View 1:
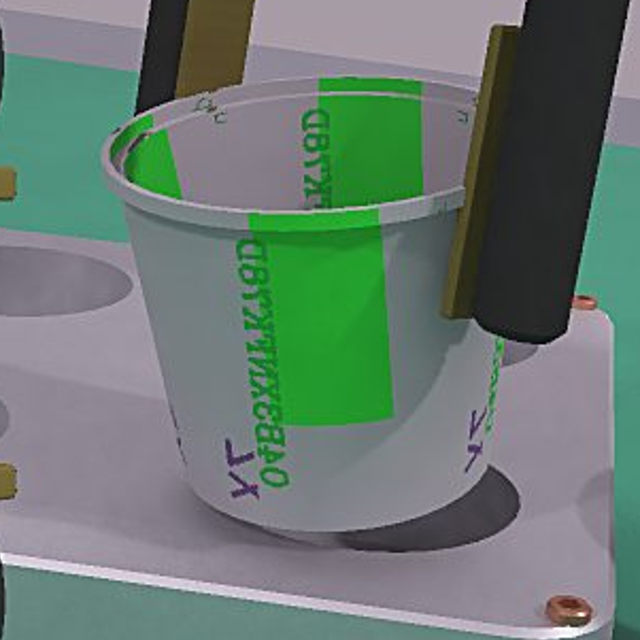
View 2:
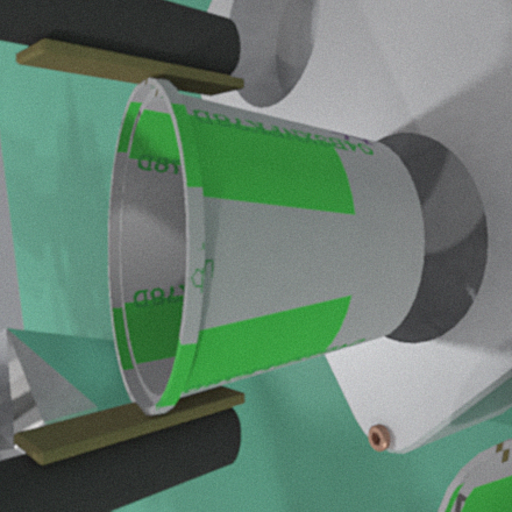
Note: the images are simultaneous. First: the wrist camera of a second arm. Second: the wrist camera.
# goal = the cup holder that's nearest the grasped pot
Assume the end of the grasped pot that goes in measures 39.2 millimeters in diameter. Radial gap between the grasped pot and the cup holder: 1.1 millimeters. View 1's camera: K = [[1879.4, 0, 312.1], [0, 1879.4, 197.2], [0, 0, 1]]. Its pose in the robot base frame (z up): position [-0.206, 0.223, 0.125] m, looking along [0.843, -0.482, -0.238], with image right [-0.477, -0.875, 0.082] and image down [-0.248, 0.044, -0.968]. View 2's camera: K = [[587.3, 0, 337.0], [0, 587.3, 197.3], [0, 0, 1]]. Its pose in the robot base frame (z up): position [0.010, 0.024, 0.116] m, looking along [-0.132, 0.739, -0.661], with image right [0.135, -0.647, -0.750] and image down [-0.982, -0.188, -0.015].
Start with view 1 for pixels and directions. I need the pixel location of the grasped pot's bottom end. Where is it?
(336, 453)

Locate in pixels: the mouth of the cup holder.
(362, 484)

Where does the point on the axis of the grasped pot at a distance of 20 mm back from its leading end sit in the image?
(328, 310)

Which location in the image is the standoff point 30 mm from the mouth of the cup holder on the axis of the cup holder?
(383, 264)

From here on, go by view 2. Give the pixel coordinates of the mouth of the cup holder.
(399, 237)

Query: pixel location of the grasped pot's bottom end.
(360, 238)

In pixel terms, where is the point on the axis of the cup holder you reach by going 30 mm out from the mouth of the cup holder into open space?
(274, 242)

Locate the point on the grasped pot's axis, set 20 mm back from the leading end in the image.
(268, 240)

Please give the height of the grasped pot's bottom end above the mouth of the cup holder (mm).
5.5

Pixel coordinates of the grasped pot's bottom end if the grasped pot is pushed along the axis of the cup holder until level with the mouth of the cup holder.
(379, 237)

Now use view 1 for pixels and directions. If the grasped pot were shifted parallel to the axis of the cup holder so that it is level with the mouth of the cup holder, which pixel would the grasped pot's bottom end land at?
(333, 493)

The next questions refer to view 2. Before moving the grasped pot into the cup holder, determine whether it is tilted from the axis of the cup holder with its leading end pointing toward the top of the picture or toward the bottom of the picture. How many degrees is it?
1 deg down

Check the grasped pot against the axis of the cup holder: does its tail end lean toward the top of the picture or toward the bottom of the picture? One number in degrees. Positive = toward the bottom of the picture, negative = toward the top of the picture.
-1

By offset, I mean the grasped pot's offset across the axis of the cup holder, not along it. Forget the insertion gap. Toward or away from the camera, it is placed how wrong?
Too far away from the camera

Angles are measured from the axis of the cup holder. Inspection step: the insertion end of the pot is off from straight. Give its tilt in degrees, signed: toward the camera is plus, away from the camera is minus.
10°

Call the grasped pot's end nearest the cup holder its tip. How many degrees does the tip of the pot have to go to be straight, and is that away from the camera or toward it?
10°, away from the camera

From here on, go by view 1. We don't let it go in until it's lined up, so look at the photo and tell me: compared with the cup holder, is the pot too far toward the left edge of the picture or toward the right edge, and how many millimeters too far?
Toward the left edge, 3.6 mm

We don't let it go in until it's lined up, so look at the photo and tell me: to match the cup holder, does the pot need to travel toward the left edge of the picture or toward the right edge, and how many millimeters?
Toward the right edge, 3.6 mm
